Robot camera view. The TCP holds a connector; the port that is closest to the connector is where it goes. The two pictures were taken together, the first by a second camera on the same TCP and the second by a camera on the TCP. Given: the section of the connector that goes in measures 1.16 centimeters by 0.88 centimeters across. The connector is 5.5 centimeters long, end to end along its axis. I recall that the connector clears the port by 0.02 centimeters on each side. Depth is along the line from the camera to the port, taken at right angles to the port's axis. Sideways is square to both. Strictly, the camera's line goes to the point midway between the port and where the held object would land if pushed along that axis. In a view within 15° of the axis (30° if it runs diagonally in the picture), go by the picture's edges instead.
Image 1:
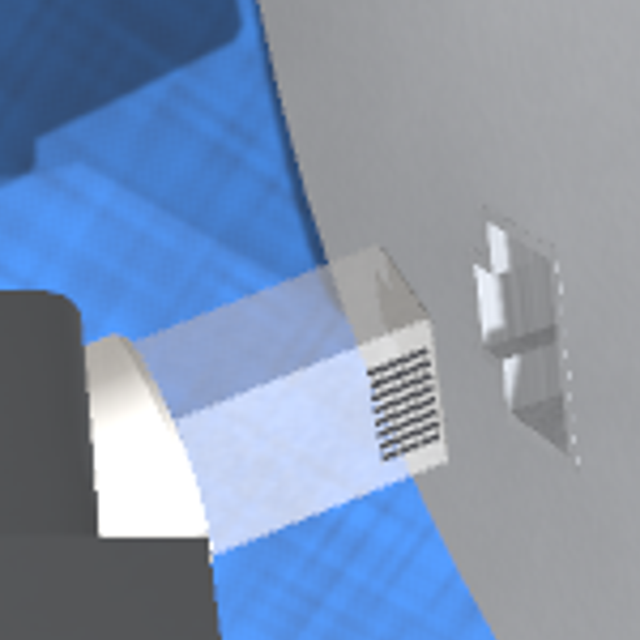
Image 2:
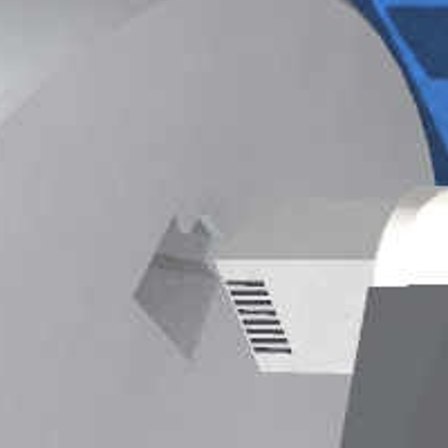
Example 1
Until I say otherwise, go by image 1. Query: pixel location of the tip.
(417, 352)
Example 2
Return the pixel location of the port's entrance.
(528, 338)
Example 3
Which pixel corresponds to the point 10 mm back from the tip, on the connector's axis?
(251, 419)
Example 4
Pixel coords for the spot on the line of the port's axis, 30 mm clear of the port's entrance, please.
(28, 503)
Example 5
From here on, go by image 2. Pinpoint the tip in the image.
(255, 285)
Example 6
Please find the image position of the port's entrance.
(182, 288)
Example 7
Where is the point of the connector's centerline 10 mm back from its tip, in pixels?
(361, 285)
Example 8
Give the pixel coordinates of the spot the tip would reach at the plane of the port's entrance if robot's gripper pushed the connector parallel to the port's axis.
(193, 273)
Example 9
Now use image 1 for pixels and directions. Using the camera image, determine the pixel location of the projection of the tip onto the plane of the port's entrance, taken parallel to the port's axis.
(514, 320)
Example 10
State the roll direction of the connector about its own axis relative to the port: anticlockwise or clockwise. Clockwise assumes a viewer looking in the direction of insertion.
Clockwise
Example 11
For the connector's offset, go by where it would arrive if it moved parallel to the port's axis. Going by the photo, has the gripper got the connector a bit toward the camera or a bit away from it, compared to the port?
A bit away from the camera, 1.1 mm.
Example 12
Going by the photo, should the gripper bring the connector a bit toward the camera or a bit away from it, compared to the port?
A bit toward the camera, 1.1 mm.
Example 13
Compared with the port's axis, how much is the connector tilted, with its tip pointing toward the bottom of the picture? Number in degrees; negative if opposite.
-4
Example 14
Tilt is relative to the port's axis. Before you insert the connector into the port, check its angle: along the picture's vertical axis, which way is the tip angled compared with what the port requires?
Up
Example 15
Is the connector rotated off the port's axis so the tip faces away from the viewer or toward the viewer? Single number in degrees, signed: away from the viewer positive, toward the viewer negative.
-8
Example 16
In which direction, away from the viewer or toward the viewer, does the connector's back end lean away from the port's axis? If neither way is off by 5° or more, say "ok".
Away
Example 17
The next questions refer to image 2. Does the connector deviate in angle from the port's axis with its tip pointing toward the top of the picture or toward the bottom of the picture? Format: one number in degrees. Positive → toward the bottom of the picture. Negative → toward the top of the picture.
8
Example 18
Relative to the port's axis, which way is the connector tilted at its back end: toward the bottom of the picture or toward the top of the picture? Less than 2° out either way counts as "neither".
Up
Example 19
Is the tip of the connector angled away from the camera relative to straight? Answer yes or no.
yes
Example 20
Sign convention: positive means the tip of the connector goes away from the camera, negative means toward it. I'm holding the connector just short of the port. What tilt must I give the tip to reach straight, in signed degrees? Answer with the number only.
-5
